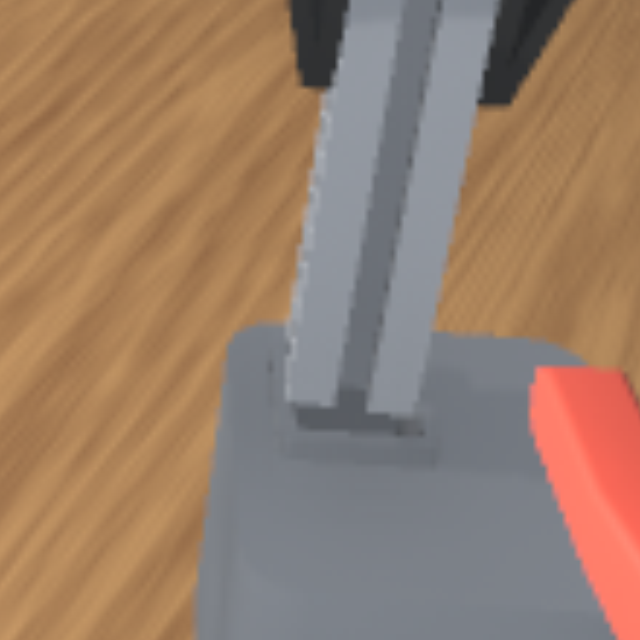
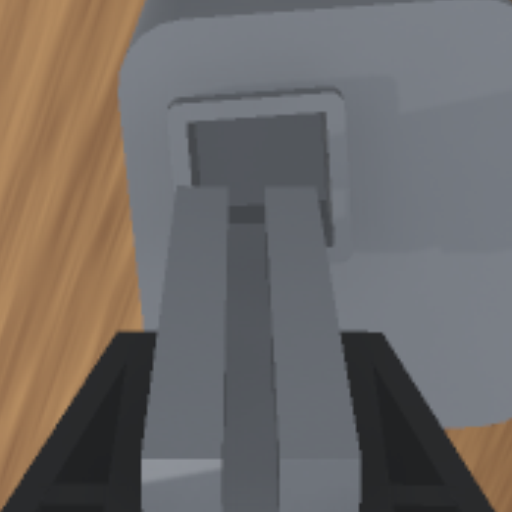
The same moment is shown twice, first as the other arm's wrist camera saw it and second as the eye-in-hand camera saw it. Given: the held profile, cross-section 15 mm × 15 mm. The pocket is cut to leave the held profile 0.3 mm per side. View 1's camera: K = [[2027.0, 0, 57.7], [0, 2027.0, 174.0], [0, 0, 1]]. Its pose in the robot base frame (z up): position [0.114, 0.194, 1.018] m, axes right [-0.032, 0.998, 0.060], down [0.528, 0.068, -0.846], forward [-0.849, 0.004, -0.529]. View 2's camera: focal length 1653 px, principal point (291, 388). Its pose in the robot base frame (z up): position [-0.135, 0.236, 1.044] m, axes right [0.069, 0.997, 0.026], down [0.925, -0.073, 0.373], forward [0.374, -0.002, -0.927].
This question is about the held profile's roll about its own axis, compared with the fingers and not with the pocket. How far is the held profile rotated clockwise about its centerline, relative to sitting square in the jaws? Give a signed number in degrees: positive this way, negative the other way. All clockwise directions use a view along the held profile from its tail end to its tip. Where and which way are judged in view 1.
0
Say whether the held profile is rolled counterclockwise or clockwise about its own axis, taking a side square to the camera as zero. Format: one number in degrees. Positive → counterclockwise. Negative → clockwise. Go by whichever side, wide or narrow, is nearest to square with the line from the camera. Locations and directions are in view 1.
6
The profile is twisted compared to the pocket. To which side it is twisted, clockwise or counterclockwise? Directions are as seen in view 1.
Clockwise
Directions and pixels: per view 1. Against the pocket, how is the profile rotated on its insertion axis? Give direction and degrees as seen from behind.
Clockwise 5°
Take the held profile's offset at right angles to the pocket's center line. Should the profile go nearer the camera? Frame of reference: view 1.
No
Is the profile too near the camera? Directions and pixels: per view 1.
Yes
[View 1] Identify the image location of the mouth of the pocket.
(354, 392)
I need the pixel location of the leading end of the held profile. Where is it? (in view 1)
(349, 370)
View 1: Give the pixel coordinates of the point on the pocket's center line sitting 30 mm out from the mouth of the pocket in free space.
(390, 189)
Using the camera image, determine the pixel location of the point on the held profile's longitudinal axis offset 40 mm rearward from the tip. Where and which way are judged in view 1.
(400, 80)
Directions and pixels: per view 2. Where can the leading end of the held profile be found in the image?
(246, 253)
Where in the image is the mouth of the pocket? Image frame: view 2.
(261, 185)
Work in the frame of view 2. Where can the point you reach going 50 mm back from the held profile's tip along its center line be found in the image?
(248, 438)
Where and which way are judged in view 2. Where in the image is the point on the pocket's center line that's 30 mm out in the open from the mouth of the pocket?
(264, 266)
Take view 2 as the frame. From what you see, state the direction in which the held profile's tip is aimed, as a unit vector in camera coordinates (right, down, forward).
[-0.03, -0.38, 0.93]
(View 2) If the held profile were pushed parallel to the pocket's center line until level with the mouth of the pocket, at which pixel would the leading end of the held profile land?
(246, 233)
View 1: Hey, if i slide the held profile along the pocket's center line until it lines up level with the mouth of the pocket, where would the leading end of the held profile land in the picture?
(341, 419)
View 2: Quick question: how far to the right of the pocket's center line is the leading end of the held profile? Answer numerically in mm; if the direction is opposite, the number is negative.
-1.8
